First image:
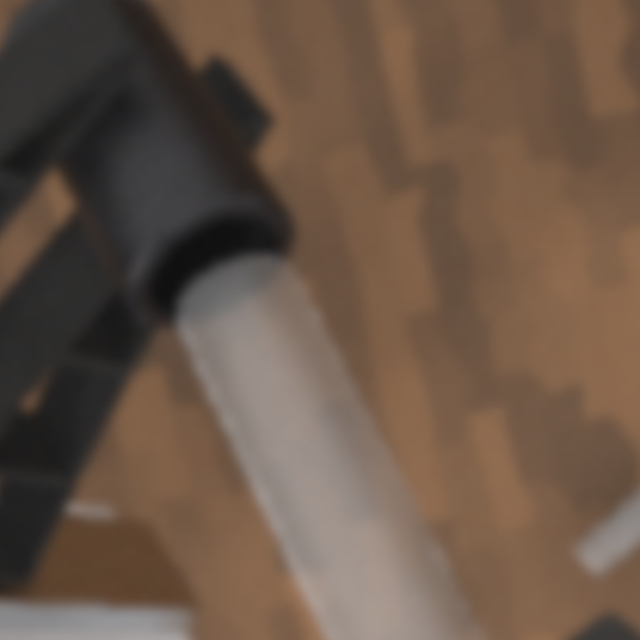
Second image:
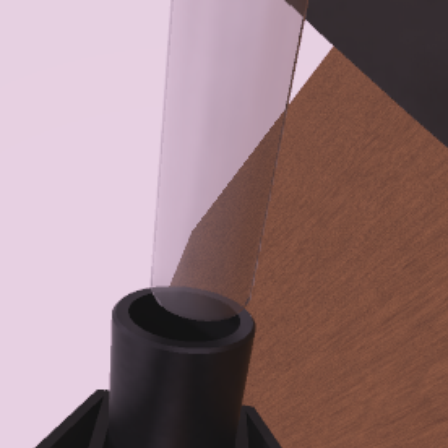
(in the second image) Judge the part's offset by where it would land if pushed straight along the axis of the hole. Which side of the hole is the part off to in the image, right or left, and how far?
Right, 1.4 mm

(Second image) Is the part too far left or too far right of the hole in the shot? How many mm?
Right, 1.4 mm

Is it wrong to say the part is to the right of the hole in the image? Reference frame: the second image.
No

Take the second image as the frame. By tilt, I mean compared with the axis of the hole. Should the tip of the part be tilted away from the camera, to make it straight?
No

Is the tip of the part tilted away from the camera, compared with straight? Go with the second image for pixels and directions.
Yes

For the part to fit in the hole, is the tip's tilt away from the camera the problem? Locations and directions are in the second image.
Yes
